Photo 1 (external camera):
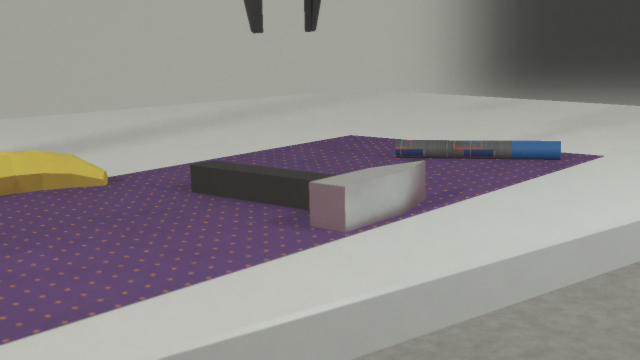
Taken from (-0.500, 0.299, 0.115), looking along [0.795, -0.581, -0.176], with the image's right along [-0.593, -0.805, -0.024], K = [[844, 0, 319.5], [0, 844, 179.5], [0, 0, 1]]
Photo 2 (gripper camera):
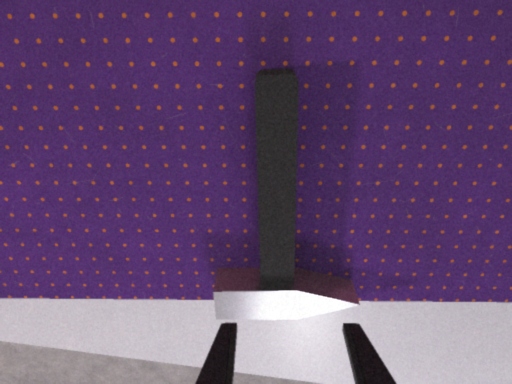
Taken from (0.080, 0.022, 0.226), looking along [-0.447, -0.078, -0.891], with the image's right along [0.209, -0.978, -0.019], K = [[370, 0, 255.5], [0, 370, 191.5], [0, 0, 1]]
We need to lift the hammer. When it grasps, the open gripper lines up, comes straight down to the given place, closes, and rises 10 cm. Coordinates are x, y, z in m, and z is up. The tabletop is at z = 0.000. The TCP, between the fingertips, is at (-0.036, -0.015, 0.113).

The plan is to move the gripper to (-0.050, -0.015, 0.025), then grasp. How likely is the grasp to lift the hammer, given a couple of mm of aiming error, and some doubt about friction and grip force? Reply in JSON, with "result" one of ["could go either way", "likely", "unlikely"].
{"result": "unlikely"}
